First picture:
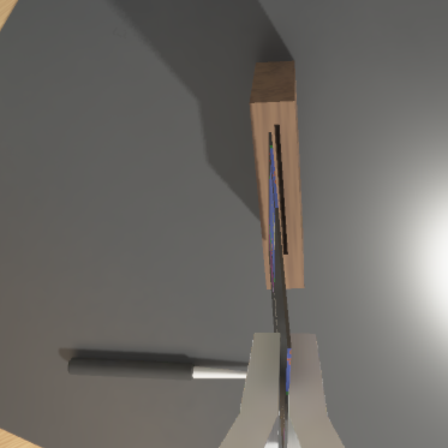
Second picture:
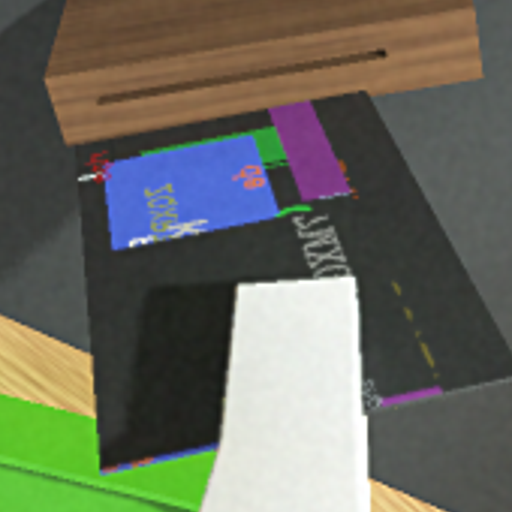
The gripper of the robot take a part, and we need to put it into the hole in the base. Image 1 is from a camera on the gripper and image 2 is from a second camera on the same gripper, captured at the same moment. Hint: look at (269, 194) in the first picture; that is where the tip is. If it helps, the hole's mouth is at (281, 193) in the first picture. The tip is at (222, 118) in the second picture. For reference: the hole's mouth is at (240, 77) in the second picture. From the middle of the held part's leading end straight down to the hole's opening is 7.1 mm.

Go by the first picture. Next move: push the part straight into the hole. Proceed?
No. Tilt the part's back end 5 deg to the left and 10 deg nearer to the camera, pivoting on its tip. Twist it 4 deg anticlockwise, as seen from its back end. Shift the part 4.3 mm to the right and 3.4 mm further from the camera. Then slide it straight in.
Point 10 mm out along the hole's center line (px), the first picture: (281, 207)
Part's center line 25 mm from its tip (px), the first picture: (273, 244)
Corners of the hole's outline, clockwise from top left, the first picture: (274, 125), (279, 125), (288, 253), (283, 253)
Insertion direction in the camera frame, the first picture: [0.00, -0.56, 0.83]
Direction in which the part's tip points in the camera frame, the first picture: [-0.08, -0.70, 0.71]
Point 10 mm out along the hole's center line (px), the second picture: (238, 106)
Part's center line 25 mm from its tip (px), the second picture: (243, 185)
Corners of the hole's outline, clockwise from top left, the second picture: (97, 96), (382, 49), (384, 58), (99, 105)
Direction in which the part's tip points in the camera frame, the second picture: [-0.20, -0.42, 0.88]
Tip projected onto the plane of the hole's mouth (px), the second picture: (224, 98)
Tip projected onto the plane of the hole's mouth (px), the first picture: (270, 185)
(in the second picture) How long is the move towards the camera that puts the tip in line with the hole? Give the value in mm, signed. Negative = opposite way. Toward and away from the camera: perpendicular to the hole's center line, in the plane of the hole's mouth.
4.7
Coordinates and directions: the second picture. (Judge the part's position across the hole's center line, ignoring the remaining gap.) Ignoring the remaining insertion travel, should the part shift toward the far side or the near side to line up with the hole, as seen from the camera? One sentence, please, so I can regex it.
It should shift toward the near side.
